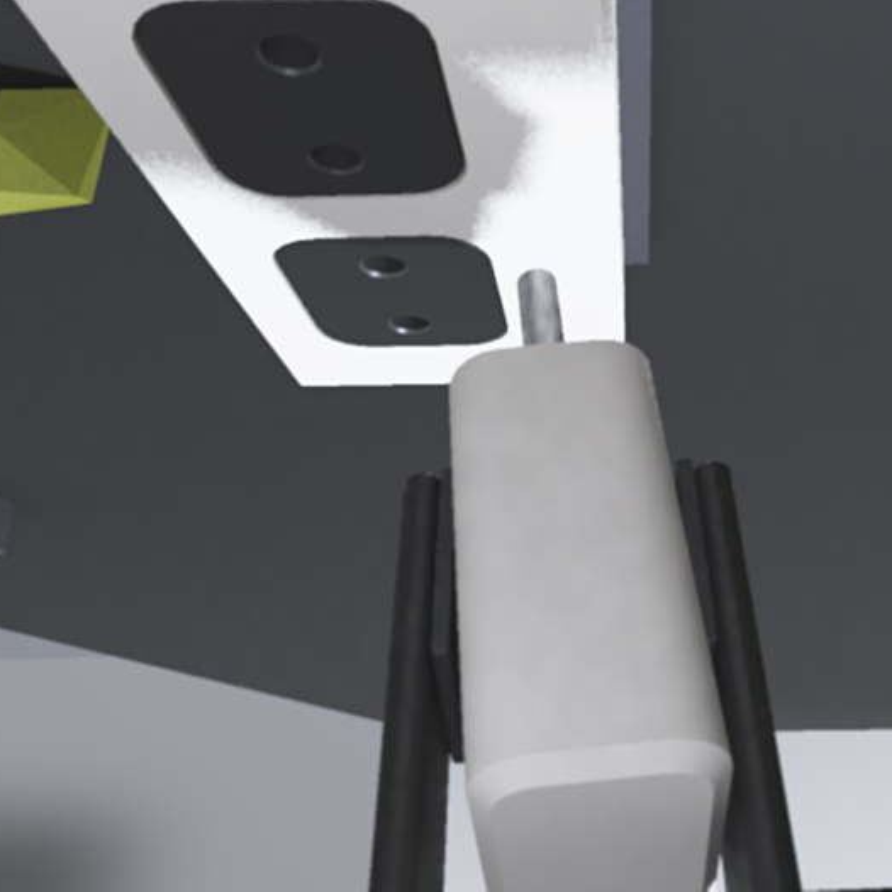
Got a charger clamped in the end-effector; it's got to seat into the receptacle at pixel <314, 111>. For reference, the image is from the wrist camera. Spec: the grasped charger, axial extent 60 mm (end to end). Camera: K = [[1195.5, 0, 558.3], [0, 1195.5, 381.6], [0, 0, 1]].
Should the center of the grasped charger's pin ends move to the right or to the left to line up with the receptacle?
Left
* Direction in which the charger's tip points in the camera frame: [-0.09, -0.71, 0.70]
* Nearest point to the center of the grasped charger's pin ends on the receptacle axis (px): [298, 271]
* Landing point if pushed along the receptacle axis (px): [542, 200]

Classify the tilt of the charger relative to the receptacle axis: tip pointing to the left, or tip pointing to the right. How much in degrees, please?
Left, 3°
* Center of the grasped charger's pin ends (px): [540, 344]

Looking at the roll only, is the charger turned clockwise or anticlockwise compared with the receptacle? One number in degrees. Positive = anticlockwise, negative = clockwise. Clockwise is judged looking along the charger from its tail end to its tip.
-2

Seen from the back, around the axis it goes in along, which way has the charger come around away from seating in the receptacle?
Clockwise
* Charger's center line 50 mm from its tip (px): [590, 758]

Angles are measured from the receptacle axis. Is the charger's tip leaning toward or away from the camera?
It's leaning away from the camera.

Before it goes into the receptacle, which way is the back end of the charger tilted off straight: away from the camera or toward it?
The back end is tilted 24° toward the camera.
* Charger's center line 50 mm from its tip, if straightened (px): [533, 817]

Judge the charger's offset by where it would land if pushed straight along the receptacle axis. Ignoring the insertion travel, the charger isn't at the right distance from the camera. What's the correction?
Bring it closer to the camera.
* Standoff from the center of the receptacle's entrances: 18.5 mm

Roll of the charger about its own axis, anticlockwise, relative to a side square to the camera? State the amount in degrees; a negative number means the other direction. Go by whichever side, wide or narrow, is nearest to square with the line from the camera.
-2
